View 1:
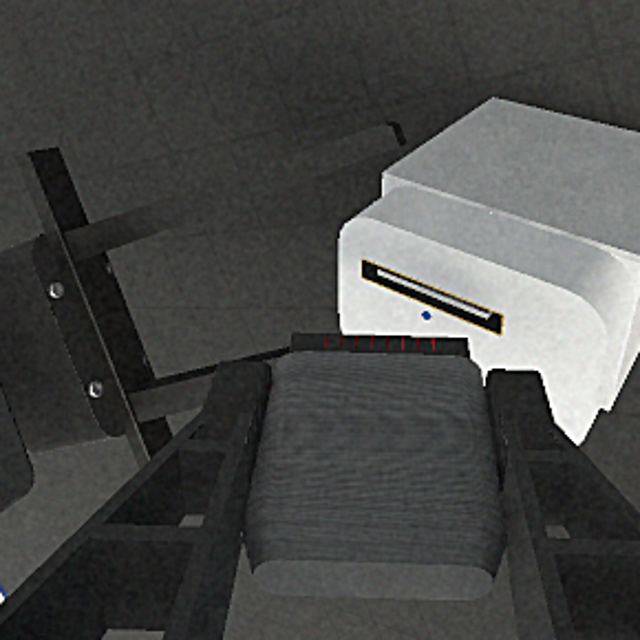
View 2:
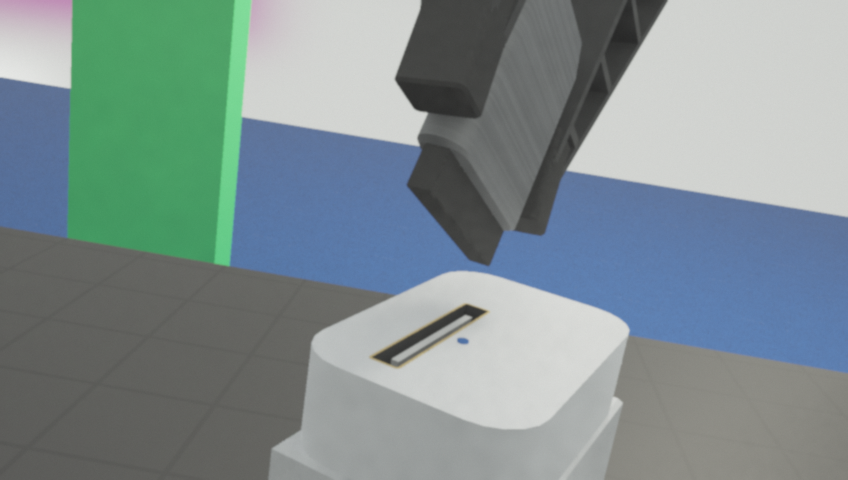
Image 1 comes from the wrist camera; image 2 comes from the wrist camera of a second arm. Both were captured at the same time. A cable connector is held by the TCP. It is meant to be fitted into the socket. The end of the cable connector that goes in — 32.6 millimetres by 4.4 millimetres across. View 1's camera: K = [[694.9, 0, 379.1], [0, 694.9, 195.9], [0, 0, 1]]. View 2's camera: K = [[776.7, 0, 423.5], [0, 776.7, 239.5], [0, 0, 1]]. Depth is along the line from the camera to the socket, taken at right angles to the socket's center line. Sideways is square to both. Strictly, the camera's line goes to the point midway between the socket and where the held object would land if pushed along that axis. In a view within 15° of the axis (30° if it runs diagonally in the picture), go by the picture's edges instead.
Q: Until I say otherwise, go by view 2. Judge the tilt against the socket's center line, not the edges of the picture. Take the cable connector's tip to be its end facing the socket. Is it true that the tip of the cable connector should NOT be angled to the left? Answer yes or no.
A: yes
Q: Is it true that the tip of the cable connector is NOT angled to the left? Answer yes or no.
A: no
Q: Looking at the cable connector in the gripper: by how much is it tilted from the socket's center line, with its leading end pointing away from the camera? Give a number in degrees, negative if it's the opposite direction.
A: -30
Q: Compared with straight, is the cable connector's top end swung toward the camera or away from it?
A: The top end is swung away from the camera.
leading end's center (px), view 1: [379, 343]
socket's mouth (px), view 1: [428, 295]
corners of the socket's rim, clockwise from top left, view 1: [362, 259], [503, 315], [500, 334], [362, 277]
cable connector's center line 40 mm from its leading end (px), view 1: [374, 540]
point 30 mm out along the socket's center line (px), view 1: [341, 381]
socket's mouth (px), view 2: [435, 332]
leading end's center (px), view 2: [451, 230]
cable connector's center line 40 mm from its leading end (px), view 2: [539, 25]
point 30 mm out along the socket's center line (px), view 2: [464, 158]
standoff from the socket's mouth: 18.0 mm
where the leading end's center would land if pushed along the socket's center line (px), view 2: [434, 332]
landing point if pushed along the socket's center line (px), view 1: [428, 294]
